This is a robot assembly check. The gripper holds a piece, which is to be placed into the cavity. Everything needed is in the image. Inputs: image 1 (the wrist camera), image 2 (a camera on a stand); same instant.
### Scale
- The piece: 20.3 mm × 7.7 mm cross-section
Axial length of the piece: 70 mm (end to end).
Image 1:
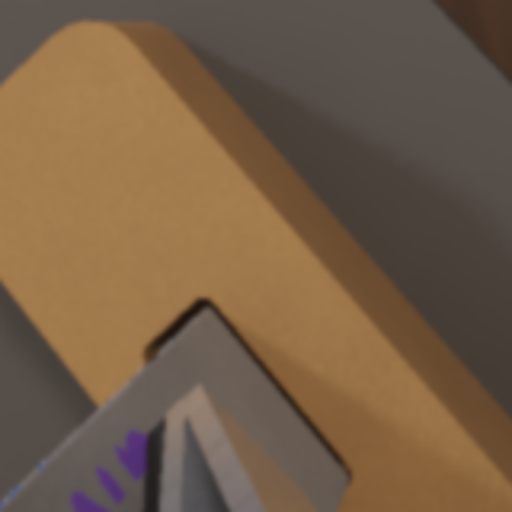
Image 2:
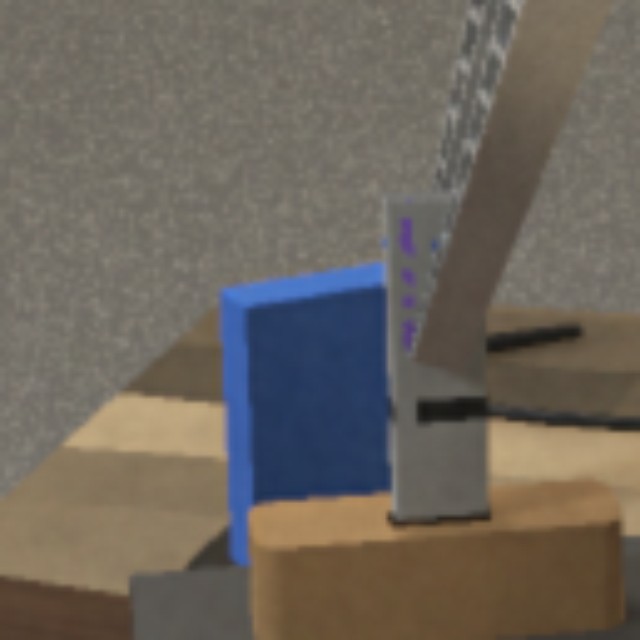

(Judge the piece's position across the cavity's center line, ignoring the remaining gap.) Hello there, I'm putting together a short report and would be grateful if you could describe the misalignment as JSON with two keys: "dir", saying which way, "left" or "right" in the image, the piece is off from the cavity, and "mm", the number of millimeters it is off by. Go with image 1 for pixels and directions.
{"dir": "right", "mm": 0.6}

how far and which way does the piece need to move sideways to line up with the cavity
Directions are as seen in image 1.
0.6 mm left
